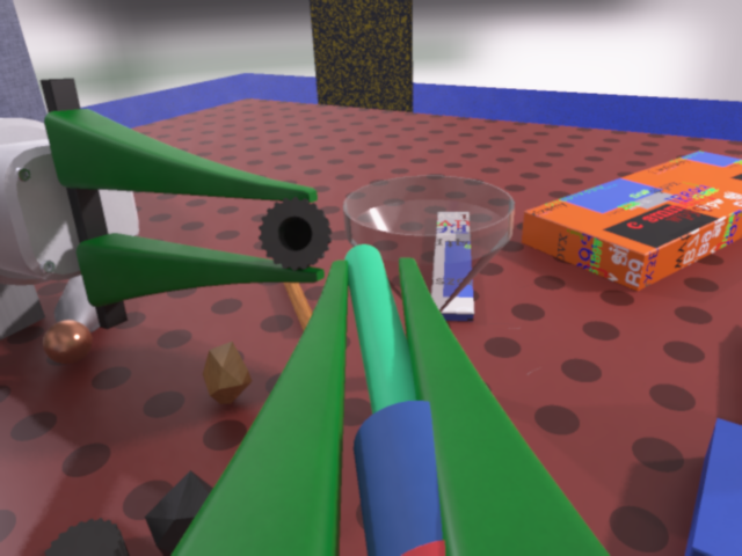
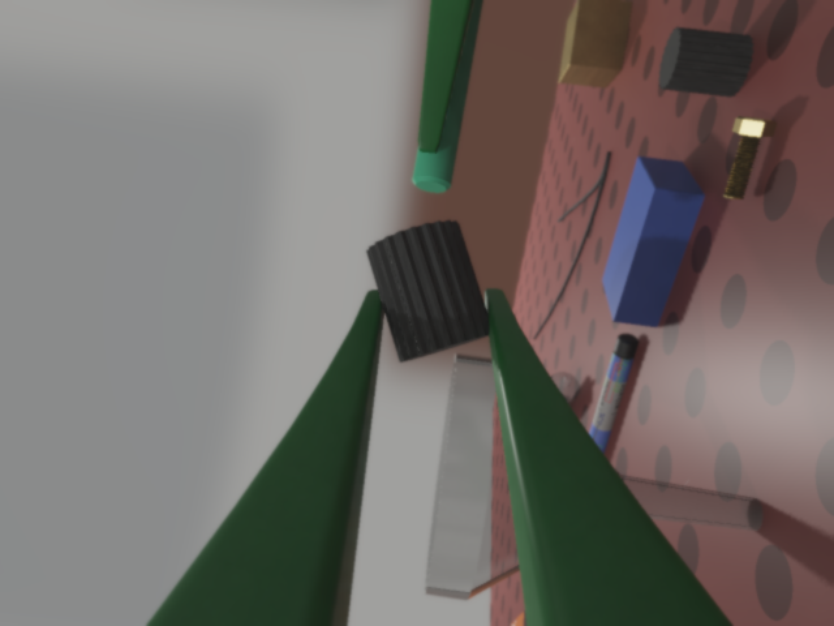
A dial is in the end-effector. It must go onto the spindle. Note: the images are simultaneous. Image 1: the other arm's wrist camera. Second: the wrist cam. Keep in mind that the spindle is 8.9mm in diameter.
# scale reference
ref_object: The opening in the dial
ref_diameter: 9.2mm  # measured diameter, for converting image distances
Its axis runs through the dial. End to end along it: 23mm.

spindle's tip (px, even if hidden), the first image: (362, 259)
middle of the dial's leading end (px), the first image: (294, 233)
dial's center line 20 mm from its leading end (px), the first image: (299, 235)
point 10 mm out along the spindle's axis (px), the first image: (358, 241)
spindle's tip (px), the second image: (431, 187)
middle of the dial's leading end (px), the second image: (412, 238)
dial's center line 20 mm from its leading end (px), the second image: (442, 334)
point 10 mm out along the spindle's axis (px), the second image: (423, 229)
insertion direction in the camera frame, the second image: [0.17, -0.98, 0.13]
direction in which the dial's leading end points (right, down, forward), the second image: [-0.29, -0.95, 0.10]
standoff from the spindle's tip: 16.4 mm
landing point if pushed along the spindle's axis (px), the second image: (426, 160)
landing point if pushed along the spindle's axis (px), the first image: (295, 262)

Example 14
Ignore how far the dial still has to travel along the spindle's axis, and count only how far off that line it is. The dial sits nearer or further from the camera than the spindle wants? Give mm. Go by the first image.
Nearer, 1.5 mm.

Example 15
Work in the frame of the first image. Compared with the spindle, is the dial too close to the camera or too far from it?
Too close

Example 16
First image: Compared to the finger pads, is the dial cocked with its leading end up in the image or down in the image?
up

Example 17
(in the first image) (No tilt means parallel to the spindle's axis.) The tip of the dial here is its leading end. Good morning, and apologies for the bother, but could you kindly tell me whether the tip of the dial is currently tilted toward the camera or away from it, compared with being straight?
Toward

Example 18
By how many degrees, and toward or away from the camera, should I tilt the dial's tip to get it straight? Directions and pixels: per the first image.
27.0 degrees, away from the camera.

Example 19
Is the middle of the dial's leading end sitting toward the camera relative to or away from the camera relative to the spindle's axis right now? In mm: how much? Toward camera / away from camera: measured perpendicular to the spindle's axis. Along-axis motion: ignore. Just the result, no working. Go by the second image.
toward, 16.0 mm

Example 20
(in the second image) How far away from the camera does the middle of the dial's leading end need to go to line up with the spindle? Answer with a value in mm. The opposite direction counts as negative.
16.0
